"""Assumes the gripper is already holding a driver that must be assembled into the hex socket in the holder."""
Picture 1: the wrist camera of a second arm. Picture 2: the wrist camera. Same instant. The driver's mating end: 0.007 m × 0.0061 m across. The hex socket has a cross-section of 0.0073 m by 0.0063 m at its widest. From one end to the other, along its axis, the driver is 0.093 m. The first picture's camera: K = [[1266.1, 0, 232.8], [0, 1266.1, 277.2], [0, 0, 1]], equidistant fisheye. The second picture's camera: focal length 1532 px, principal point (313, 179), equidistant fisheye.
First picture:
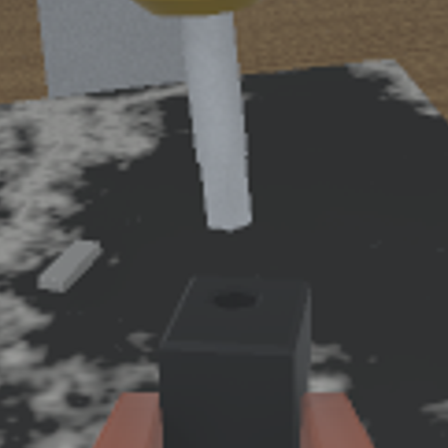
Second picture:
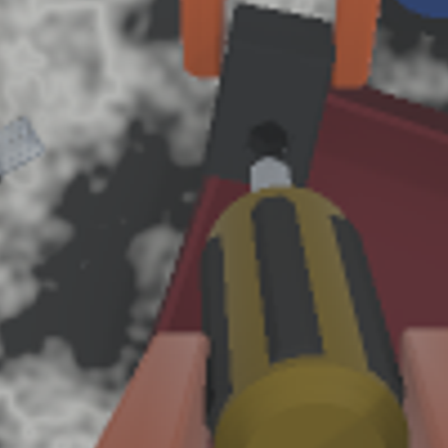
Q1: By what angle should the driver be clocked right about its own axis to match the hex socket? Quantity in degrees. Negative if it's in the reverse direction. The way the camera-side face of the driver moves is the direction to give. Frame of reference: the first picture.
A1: -13
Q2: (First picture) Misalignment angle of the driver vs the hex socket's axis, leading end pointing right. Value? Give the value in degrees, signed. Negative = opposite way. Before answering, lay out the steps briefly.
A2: Leading end at (229, 222)
30 mm back along its center line: (206, 15)
If it were straight, that would be at (226, 11)
The difference has a component of 20.0 px left
At about 7.54 px/mm, that's 20.0 / 7.54 = 2.7 mm
Its tail end leans asin(2.7 / 30) = 5° that way, so its leading end points right
Answer: 5
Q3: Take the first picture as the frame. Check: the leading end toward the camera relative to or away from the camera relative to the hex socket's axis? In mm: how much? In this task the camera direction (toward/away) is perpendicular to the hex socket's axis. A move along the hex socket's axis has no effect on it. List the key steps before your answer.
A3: The first picture: leading end at (229, 222), hex socket at (234, 297)
The second picture: leading end at (268, 176), hex socket at (268, 142)
Let g be the gap along the axis, d the offset away from the first picture's camera, and s the offset to the right in the first picture
s ≈ -0.5 mm
In the first picture it looks 10.5 mm out along the axis: 0.92 g + 0.39 d = 10.5
In the second picture it looks 5.4 mm out along the axis: 0.37 g + 0.93 d + 0.05 s = 5.4
Solving: g = 10.8 mm, d = 1.6 mm
Answer: away, 1.6 mm
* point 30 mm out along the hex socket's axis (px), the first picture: (231, 91)
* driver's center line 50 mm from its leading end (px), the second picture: (288, 301)
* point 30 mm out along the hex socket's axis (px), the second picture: (260, 215)
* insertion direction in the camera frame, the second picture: [0.01, -0.39, 0.92]
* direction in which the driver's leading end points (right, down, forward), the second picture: [-0.08, -0.33, 0.94]
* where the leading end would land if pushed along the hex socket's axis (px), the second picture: (271, 151)
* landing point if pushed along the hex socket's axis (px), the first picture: (230, 293)
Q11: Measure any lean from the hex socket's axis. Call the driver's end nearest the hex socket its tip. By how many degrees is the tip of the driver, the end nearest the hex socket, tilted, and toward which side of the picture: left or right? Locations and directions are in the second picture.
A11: 5° to the left
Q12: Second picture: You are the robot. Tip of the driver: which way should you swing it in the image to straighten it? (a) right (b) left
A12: a
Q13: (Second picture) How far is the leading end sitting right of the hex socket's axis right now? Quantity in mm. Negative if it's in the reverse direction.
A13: 0.6
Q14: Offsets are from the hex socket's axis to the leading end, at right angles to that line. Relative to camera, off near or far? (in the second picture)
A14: Far
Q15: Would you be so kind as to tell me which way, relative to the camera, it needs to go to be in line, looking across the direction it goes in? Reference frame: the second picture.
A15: Toward the camera
